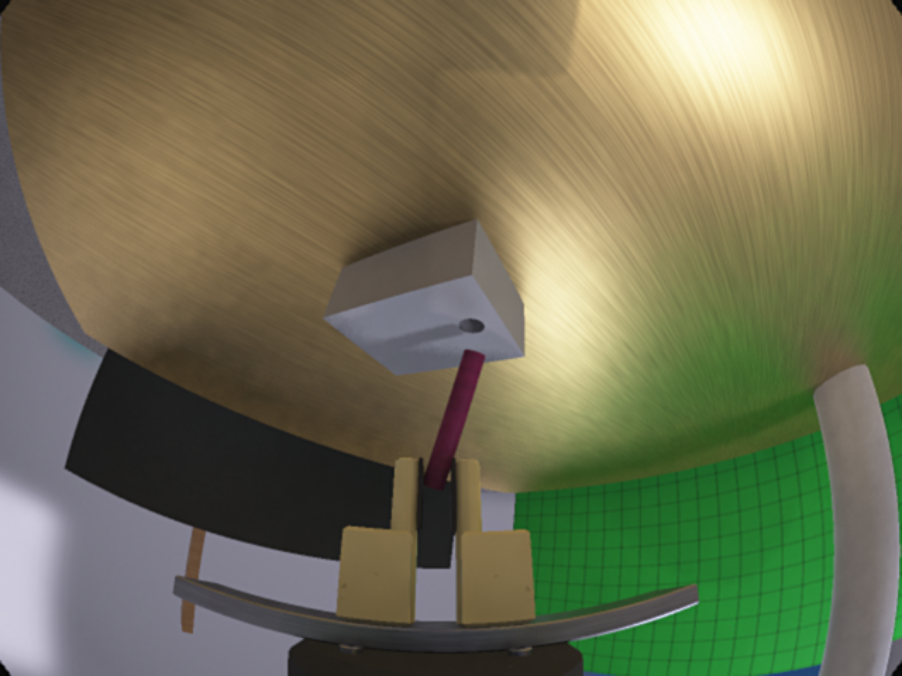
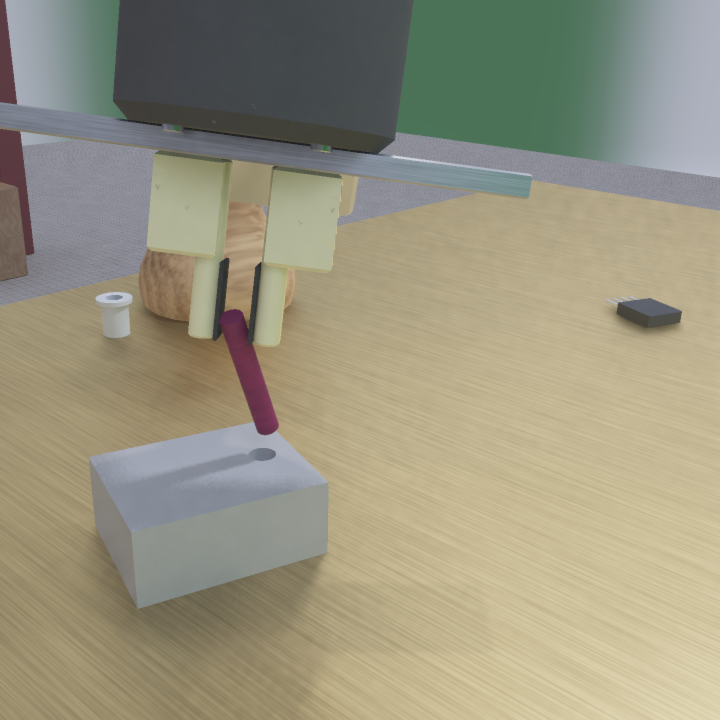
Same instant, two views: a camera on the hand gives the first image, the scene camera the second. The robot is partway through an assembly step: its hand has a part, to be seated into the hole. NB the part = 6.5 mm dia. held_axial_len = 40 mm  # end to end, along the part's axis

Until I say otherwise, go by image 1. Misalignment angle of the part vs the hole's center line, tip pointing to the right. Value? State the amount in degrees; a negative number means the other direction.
12
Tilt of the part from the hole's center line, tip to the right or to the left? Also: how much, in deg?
12° right
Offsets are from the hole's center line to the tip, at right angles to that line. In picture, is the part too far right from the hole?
Yes
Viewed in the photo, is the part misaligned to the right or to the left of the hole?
Right
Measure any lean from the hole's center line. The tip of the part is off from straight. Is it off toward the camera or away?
toward
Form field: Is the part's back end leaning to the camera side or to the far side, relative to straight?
The back end leans 18° to the far side.
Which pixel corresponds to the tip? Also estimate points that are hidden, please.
[474, 353]
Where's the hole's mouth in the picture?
[471, 326]
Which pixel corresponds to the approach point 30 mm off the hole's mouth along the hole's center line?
[462, 421]
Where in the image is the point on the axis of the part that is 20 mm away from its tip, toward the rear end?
[454, 419]
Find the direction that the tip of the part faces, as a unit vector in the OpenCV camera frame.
[0.30, -0.93, 0.22]
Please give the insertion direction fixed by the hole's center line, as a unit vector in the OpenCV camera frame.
[0.11, -0.84, 0.53]
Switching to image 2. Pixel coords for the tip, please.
[267, 427]
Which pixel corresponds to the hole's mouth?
[262, 454]
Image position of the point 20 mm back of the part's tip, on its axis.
[250, 374]
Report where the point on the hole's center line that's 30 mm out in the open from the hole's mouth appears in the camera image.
[260, 357]
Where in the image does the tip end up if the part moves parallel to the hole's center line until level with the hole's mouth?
[268, 455]
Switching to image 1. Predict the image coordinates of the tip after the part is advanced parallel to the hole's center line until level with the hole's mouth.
[477, 327]
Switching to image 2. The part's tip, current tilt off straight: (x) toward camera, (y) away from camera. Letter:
y
